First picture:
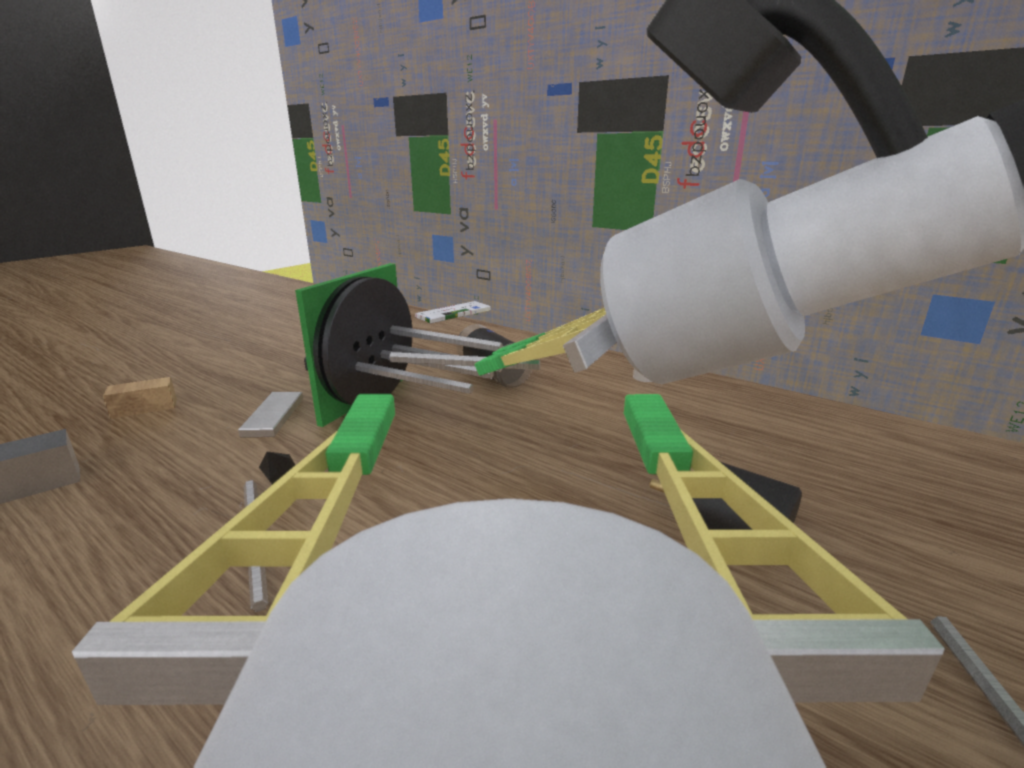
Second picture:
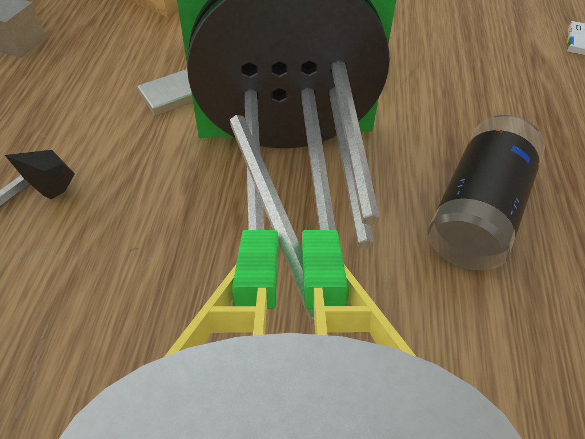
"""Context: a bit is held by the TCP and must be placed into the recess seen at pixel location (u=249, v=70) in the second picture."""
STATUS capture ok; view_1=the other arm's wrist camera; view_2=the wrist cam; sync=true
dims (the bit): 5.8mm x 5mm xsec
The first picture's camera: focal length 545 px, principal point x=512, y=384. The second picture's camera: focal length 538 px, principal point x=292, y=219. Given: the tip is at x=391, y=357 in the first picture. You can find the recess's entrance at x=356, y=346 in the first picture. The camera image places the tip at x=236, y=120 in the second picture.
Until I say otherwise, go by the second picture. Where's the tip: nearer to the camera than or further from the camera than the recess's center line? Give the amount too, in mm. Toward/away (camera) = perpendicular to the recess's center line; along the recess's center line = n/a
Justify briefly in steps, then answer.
The second picture: tip at x=236, y=120, recess at x=249, y=70
The first picture: tip at x=391, y=357, recess at x=356, y=346
Let g be the gap along the axis, d the offset away from the second picture's camera, and s the offset to the right in the second picture
s ≈ -5.1 mm
In the second picture it looks 17.0 mm out along the axis: 0.59 g + 0.81 d + 0.02 s = 17.0
In the first picture it looks 2.3 mm across the axis (down is positive): 0.92 d - 0.39 s = 2.3
Solving: g = 28.5 mm, d = 0.3 mm
Final answer: further, 0.3 mm
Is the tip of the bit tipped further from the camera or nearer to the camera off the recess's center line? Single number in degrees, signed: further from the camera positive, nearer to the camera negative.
1
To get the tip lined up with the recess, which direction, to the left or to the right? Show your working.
Tip at x=236, y=120, recess at x=249, y=70
Gap along the axis ≈ 28.6 mm
Pushed straight in, it lands at x=236, y=71
Its miss has a component of 13.4 px to the left
Scale that way ≈ 2.6 px/mm
Offset = 13.4 / 2.6 = 5.2 mm
Final answer: right
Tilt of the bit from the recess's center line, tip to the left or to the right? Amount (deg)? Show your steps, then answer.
Tip at x=236, y=120
50 mm back along its center line: x=280, y=225
If it were straight, that would be at x=238, y=233
The difference has a component of 42.4 px to the right
At about 3.38 px/mm, that's 42.4 / 3.38 = 12.5 mm
Its back end leans asin(12.5 / 50) = 14° that way, so its tip points to the left
Final answer: left, 14°
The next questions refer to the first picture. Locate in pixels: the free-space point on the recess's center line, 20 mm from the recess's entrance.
x=384, y=351
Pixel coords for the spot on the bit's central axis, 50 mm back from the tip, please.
x=478, y=361
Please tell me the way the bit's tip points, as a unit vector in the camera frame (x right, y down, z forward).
[-0.98, -0.06, 0.19]
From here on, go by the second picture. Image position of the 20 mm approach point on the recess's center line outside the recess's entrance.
x=250, y=103
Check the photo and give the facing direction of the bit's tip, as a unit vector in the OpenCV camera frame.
[-0.32, -0.73, 0.60]
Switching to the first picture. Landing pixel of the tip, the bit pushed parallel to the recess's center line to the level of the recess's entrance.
x=351, y=349
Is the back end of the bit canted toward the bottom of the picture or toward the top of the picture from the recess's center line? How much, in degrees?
up, 7°
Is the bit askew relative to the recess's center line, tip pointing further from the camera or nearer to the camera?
nearer
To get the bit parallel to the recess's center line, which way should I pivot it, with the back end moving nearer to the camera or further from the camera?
nearer
